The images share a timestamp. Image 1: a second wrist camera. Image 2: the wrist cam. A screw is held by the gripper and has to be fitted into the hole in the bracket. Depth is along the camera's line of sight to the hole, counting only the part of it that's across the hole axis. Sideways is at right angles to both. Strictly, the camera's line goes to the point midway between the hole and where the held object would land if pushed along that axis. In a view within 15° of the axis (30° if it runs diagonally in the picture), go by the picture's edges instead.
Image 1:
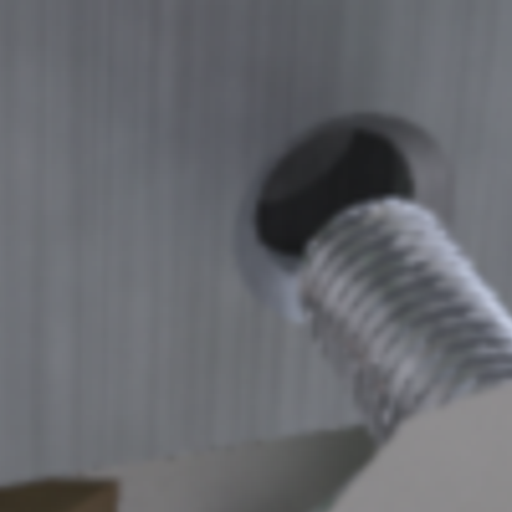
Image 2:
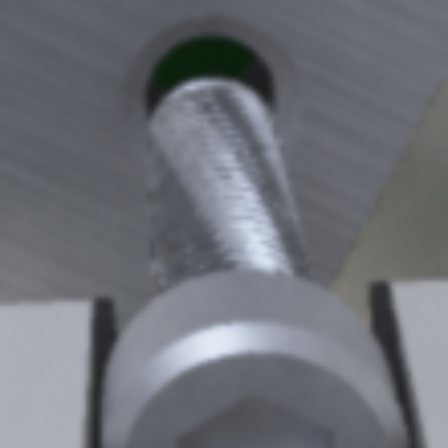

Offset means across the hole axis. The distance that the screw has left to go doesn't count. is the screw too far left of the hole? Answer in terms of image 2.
yes
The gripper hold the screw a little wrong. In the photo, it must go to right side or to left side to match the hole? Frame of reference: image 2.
Right side
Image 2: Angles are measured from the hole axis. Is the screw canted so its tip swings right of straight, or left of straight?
Right
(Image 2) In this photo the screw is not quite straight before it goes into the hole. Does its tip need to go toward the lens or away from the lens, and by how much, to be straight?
Away from the lens, 1.6°
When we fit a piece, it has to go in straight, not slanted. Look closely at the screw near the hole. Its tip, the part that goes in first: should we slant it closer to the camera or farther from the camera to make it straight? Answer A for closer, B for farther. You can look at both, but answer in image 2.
B
